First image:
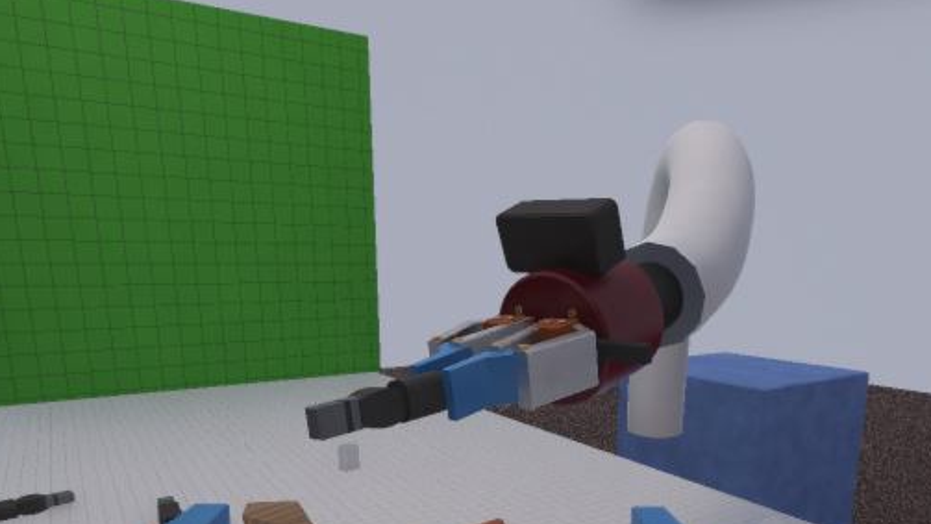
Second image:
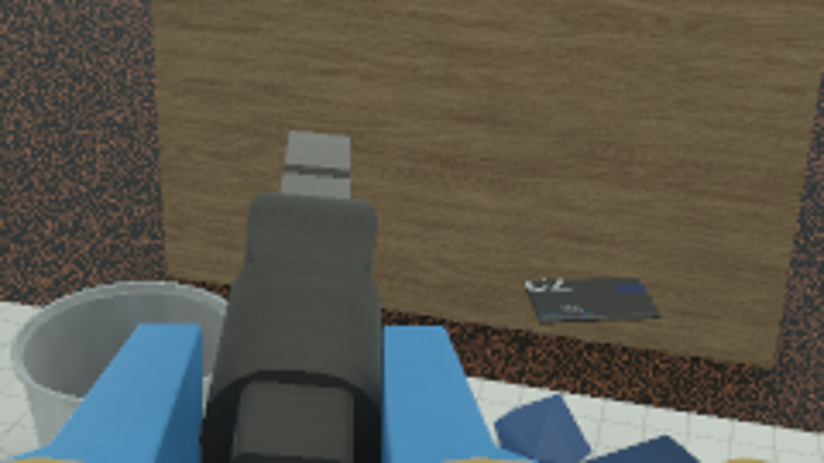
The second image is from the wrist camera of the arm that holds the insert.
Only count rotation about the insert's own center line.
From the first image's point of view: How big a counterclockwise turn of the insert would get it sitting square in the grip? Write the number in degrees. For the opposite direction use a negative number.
-6
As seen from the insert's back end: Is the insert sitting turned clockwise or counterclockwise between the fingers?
Clockwise
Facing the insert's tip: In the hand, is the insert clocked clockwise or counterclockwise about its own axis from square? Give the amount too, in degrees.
Counterclockwise, 6°
